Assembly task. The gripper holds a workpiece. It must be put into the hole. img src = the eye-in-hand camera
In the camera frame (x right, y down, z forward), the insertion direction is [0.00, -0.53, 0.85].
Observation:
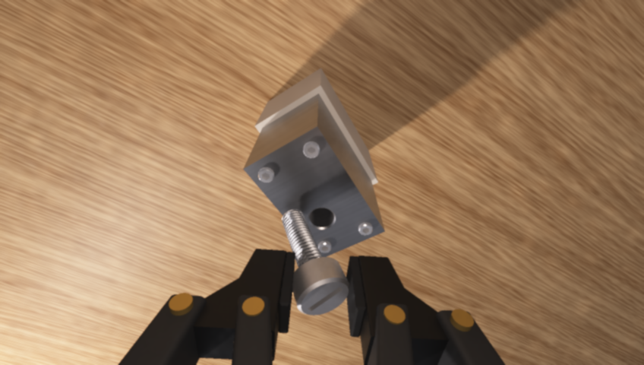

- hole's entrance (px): (321, 218)
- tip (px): (292, 217)
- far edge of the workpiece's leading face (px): (291, 225)
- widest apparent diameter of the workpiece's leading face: 22 px
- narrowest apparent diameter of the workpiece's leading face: 16 px
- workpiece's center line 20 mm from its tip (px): (309, 259)
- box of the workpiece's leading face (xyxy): [281, 208, 302, 225]
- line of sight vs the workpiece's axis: 44°
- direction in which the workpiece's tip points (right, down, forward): [-0.34, -0.55, 0.76]
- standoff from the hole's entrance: 2.7 mm
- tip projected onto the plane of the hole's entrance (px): (292, 212)
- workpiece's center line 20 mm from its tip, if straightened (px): (286, 259)

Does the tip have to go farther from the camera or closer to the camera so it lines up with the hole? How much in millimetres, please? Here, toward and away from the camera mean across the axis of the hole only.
1.8 mm farther

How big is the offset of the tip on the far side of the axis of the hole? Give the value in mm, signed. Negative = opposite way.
-1.8

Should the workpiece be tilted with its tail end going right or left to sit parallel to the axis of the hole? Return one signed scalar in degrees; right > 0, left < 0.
-20

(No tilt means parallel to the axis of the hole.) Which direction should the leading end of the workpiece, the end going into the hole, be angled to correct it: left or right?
right

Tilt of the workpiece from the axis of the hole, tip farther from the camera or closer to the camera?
closer

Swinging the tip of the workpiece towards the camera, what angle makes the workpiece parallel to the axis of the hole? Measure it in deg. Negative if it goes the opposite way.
-2
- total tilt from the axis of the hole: 20°
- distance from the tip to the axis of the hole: 10.8 mm
